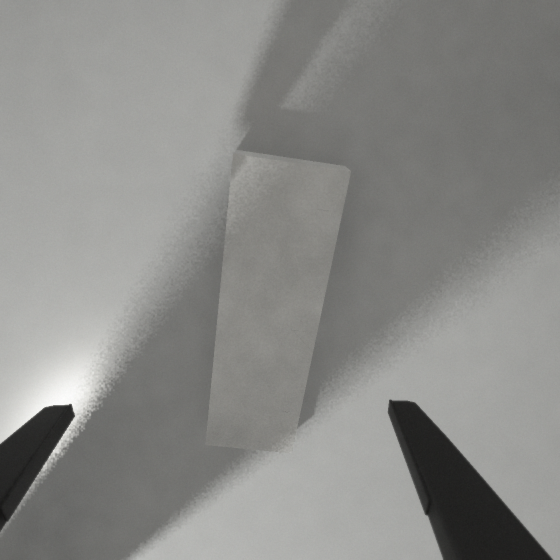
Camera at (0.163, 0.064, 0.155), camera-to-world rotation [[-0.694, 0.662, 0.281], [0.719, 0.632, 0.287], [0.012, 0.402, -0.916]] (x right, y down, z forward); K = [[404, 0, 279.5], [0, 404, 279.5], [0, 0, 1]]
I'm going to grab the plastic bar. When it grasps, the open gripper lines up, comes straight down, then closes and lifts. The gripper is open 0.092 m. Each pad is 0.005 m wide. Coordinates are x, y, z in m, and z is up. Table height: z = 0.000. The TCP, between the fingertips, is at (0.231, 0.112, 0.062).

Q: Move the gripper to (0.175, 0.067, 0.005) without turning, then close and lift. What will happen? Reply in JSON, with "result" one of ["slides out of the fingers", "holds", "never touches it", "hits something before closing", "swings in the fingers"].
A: {"result": "never touches it"}

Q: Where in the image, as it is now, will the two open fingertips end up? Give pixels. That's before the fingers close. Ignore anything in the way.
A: (125, 134) and (388, 132)

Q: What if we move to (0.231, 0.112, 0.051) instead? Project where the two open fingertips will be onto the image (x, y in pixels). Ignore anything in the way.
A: (90, 384) and (379, 380)

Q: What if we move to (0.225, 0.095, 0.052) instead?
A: (51, 345) and (359, 342)

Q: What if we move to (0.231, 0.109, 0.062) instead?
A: (63, 403) and (381, 399)

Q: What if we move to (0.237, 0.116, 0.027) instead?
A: (117, 359) and (360, 357)
